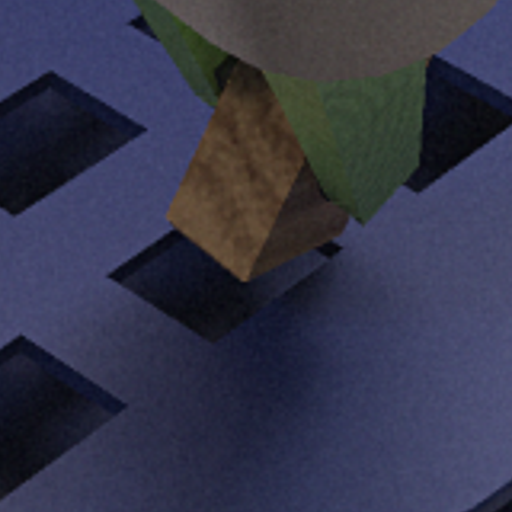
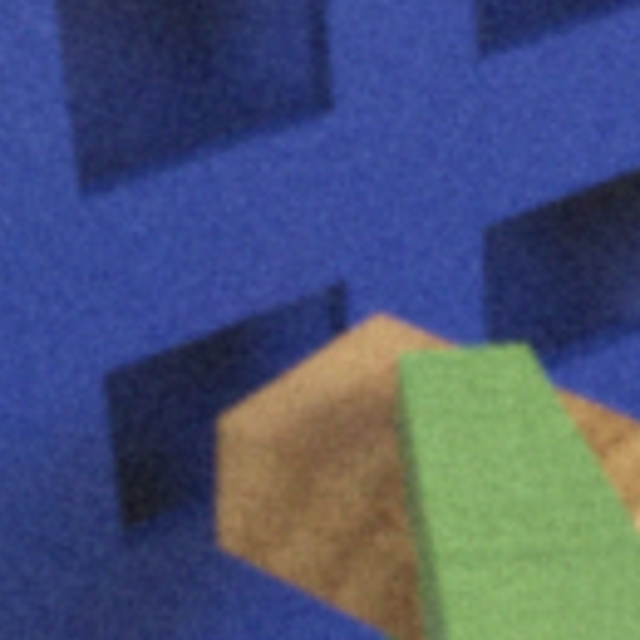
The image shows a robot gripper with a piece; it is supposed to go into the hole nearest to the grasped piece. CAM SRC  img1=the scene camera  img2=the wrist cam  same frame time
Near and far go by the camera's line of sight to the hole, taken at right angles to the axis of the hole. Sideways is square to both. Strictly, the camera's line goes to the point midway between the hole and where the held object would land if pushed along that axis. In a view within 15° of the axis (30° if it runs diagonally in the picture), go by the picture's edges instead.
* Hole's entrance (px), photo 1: (226, 261)
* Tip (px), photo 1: (251, 232)
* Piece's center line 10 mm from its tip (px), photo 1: (287, 159)
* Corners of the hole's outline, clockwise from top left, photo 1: (105, 275), (238, 184), (344, 248), (213, 344)
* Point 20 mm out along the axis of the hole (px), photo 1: (244, 114)
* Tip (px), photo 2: (290, 424)
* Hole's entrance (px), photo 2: (235, 414)
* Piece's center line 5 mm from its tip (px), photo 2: (343, 449)
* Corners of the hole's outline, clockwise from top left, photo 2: (101, 373), (345, 279), (357, 452), (124, 550)
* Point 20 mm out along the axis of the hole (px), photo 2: (405, 509)
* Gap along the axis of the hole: 3.0 mm
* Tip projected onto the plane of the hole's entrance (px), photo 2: (267, 411)
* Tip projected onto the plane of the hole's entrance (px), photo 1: (249, 253)
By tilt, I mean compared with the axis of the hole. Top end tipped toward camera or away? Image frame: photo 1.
away
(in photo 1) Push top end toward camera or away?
toward
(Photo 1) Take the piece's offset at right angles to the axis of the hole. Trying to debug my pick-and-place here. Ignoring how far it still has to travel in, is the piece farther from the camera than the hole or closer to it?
Farther
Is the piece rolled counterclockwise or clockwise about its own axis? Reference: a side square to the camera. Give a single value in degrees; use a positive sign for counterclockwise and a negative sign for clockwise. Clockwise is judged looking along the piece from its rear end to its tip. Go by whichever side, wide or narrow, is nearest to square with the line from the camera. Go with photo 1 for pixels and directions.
-23
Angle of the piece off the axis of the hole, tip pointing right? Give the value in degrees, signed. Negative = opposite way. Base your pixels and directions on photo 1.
-16
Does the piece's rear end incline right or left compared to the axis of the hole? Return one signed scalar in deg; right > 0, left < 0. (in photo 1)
+16
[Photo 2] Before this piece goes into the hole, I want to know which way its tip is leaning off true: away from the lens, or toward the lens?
Toward the lens
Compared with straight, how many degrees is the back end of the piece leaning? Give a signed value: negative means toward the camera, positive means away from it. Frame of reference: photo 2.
+17°
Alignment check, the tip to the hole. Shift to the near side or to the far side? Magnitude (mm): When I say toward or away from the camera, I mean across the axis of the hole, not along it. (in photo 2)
2.7 mm to the near side
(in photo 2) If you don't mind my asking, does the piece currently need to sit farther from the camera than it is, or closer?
closer
